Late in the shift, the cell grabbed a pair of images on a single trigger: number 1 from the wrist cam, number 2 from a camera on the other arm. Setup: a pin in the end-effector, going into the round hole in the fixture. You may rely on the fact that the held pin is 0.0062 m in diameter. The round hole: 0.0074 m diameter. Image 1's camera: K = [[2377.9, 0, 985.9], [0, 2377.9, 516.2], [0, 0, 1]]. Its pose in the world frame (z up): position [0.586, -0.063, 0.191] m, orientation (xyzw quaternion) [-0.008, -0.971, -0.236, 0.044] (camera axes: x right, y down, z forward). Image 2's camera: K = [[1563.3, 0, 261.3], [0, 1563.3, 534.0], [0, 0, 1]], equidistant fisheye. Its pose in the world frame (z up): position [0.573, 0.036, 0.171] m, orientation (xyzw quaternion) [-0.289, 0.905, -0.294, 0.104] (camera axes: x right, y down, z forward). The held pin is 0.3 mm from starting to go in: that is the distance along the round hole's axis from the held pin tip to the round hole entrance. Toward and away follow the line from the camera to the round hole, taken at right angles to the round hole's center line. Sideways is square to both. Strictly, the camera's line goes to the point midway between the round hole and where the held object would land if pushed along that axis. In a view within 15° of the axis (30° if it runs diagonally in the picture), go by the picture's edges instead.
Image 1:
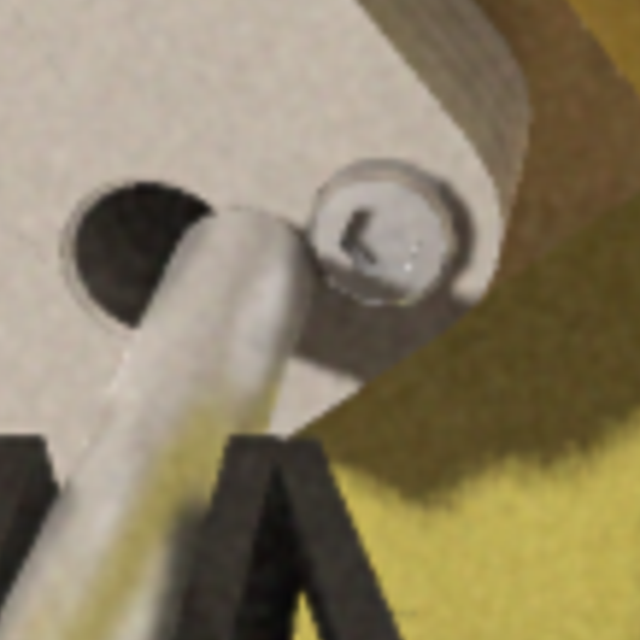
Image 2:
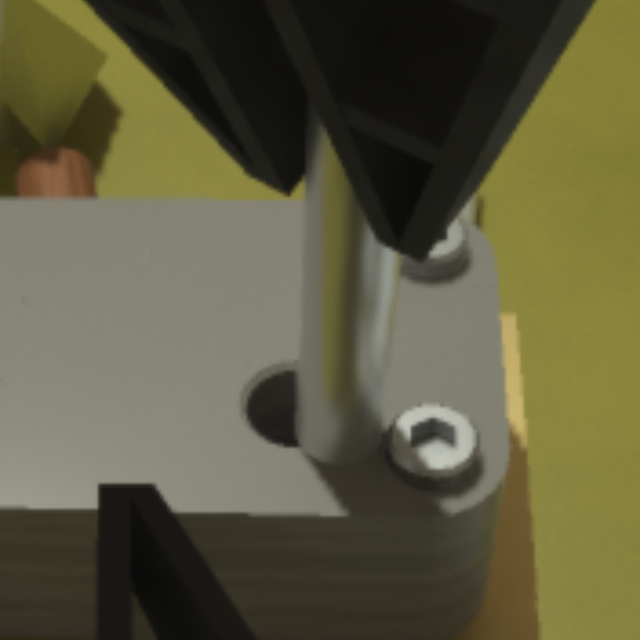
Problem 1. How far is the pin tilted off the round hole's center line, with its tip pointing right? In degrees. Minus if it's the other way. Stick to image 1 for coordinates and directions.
-2
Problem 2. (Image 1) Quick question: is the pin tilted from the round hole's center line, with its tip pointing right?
no
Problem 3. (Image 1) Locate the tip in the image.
(244, 274)
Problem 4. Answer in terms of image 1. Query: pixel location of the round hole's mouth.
(156, 264)
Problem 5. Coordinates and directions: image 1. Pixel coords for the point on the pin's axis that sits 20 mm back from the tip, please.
(165, 471)
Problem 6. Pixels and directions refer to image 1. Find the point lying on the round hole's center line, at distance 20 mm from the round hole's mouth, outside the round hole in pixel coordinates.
(38, 458)
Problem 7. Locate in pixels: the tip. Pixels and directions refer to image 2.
(338, 429)
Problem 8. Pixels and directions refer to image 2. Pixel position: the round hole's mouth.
(297, 403)
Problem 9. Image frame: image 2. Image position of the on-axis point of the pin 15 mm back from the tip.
(349, 279)
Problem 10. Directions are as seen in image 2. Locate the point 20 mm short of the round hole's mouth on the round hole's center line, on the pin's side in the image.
(296, 190)
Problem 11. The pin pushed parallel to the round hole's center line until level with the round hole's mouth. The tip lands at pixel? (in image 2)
(338, 432)
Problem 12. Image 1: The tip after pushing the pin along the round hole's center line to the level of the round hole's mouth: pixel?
(245, 272)
